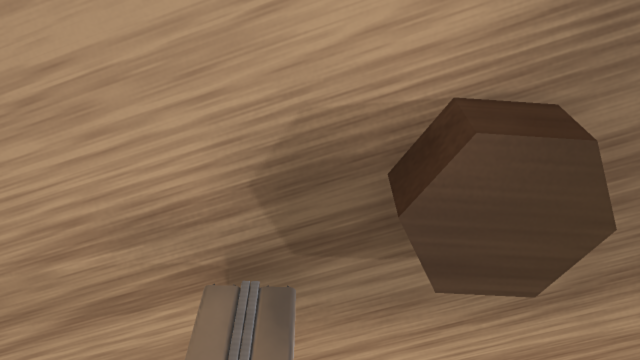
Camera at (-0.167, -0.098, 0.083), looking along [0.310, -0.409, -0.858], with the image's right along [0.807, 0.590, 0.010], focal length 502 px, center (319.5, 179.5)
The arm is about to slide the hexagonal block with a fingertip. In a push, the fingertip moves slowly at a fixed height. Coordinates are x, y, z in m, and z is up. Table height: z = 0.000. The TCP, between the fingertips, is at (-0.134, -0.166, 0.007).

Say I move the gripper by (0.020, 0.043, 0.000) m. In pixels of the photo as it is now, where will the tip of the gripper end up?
(472, 207)

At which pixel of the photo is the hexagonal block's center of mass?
(495, 200)

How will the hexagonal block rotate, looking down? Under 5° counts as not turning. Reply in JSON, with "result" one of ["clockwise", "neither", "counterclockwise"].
{"result": "neither"}
